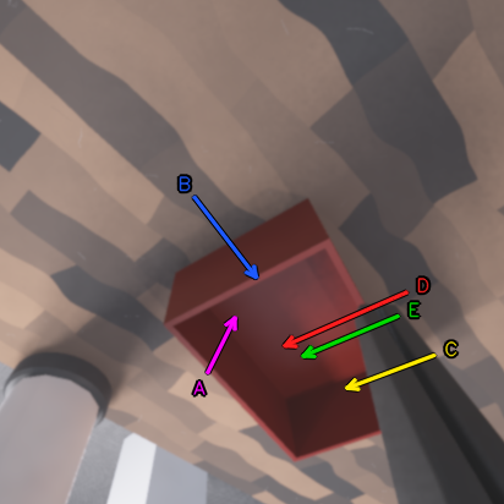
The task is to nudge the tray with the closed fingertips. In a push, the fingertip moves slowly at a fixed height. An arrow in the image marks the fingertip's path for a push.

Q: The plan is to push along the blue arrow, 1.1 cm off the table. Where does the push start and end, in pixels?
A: From (194, 197) to (256, 277)

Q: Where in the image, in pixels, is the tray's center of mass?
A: (298, 338)

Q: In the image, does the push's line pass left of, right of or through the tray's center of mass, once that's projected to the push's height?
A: Through it

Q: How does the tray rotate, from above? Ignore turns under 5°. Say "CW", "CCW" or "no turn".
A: no turn
